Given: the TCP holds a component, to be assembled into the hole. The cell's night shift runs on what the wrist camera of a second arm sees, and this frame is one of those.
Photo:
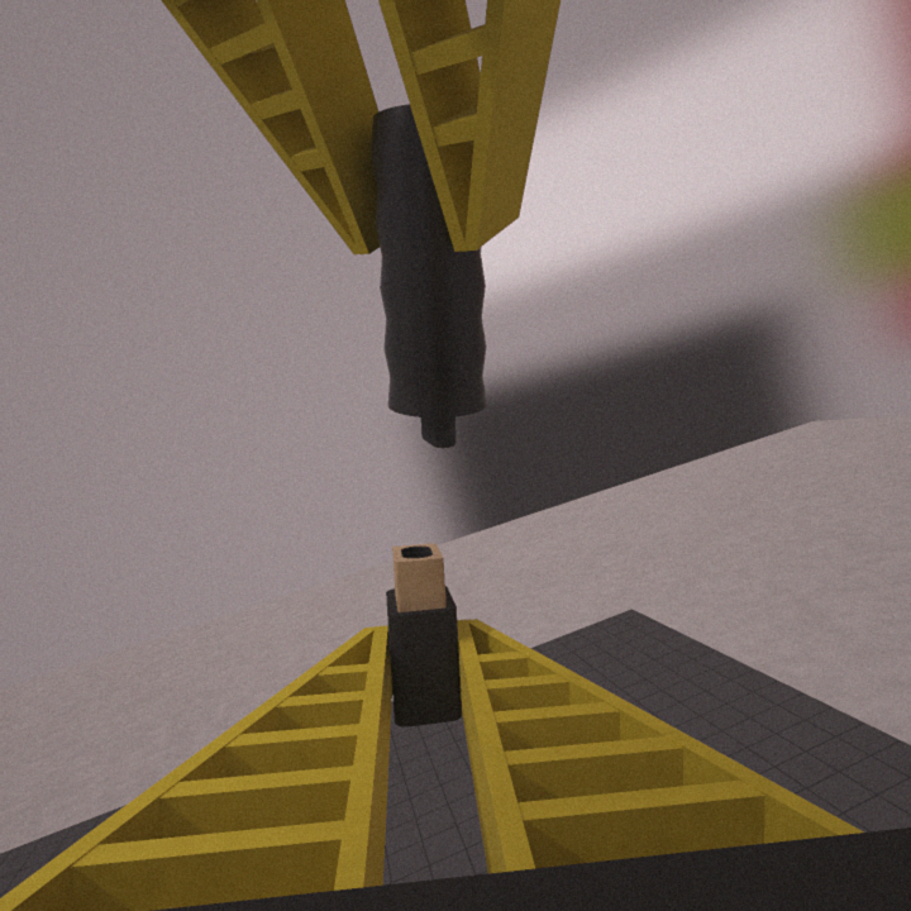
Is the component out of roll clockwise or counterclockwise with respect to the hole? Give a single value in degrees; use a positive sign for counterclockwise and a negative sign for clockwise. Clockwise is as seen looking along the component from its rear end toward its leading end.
15.9

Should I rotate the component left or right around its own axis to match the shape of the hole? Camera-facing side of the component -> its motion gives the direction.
Left

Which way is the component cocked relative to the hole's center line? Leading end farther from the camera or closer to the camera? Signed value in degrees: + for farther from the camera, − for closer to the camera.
16.0

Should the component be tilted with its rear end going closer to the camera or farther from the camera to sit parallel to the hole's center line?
Farther

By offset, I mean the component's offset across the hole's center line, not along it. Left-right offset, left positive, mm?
-4.6 mm

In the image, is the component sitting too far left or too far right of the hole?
Right

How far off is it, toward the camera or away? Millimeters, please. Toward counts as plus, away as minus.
-7.2 mm

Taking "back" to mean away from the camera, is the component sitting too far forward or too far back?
too far back

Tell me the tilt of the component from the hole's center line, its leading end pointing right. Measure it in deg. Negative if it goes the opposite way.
-0.6

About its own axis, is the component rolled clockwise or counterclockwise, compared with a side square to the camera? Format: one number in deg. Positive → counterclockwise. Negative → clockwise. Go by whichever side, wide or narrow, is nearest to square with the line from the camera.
22.3

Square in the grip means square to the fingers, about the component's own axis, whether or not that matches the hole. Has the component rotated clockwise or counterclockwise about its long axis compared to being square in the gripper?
Clockwise
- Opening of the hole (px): (416, 551)
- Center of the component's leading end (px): (438, 441)
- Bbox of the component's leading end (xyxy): [422, 434, 455, 448]
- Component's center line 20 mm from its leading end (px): (433, 319)
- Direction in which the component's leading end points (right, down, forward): [0.03, 0.95, 0.32]
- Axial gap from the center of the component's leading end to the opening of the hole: 16.9 mm
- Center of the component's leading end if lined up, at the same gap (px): (410, 444)
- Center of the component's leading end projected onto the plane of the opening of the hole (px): (444, 541)
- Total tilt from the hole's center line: 16.0°
